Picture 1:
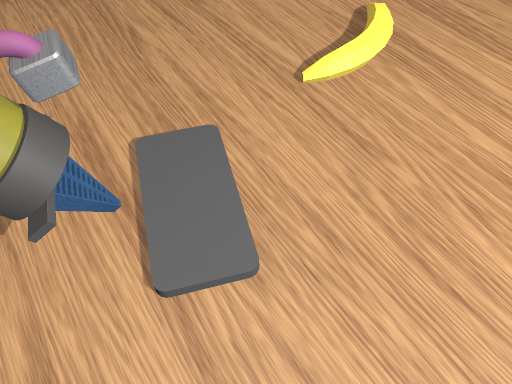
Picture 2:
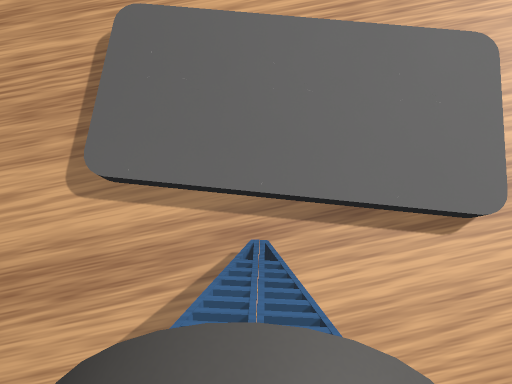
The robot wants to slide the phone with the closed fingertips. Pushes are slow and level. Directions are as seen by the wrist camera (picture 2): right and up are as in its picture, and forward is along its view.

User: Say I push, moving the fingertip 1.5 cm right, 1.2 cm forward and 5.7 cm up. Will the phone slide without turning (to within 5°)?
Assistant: Yes

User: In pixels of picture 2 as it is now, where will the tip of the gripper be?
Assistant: (294, 105)

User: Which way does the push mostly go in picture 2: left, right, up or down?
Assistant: up

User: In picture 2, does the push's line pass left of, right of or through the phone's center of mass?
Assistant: Through it

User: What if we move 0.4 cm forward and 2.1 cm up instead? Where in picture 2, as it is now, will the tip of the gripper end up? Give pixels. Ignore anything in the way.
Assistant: (259, 194)
